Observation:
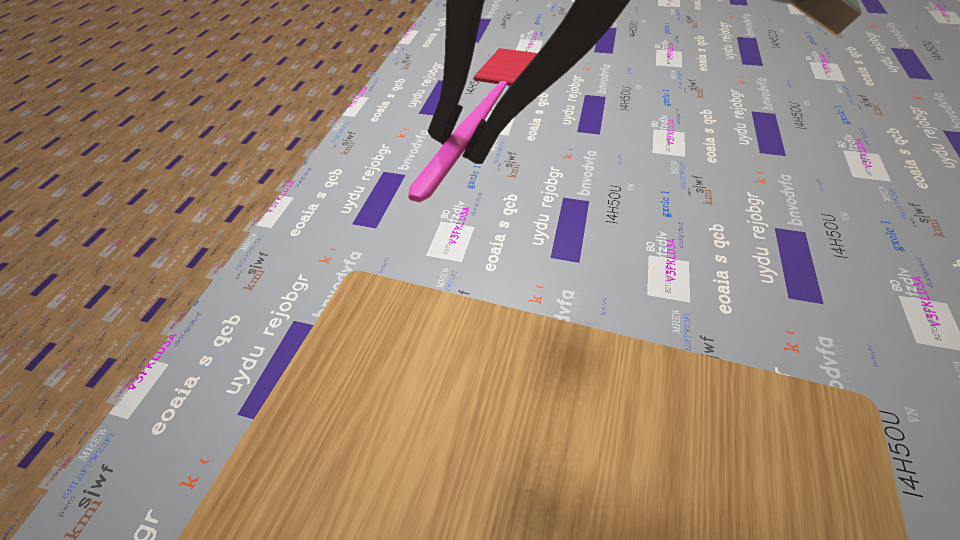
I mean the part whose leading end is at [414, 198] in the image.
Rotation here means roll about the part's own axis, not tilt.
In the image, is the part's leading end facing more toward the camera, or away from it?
toward
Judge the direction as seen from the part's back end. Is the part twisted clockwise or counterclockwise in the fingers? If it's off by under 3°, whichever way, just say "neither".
clockwise
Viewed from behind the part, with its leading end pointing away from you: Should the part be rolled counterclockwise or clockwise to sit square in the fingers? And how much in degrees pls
counterclockwise, 25.1°
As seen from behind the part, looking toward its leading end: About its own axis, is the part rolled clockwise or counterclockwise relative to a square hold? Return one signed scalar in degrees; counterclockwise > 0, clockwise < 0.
-25.1
